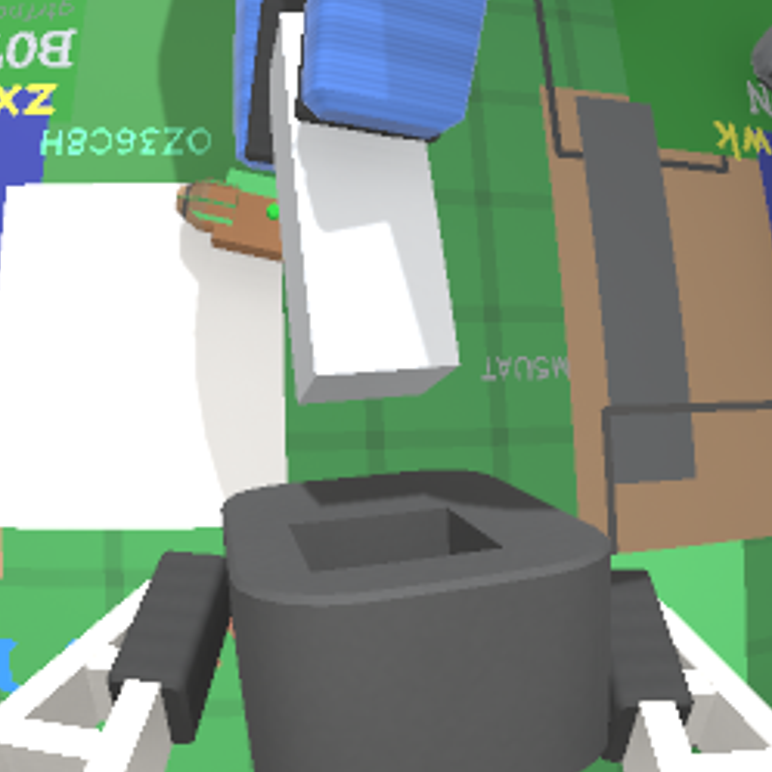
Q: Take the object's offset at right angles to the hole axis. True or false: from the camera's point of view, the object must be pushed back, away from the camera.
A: False
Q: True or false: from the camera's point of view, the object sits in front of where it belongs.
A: False
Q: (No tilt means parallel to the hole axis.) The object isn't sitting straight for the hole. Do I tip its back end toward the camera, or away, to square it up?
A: Toward
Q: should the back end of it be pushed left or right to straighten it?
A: right
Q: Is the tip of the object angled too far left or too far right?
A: Too far right
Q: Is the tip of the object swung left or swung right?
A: It's swung right.
